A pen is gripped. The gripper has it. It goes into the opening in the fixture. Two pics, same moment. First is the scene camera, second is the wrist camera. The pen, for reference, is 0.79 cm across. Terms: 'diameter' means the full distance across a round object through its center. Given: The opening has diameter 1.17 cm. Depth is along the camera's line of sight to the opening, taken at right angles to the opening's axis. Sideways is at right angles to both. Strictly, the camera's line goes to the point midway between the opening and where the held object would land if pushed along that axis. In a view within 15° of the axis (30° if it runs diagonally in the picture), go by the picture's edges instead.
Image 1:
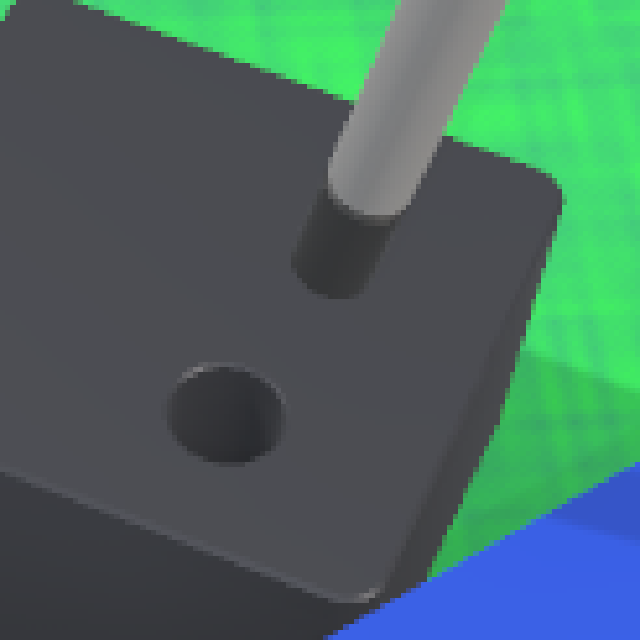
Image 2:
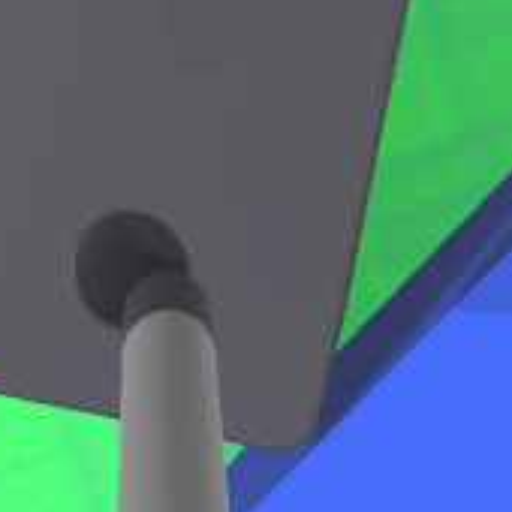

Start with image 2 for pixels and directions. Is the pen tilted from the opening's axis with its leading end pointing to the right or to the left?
left

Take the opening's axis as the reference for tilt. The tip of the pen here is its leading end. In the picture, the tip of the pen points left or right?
left

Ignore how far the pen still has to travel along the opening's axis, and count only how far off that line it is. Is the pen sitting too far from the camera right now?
No

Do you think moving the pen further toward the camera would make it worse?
Yes
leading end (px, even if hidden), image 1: (329, 270)
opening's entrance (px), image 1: (226, 413)
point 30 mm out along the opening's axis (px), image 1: (260, 200)
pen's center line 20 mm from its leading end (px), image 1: (396, 124)
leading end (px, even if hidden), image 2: (167, 311)
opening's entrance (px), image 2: (130, 272)
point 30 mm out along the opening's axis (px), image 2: (71, 364)
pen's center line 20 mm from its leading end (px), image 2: (169, 384)
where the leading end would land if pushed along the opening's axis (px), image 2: (199, 252)
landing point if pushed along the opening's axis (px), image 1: (301, 412)

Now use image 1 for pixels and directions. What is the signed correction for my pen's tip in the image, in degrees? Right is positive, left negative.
9°

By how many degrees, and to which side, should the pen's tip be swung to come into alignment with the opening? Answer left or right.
9 degrees, right
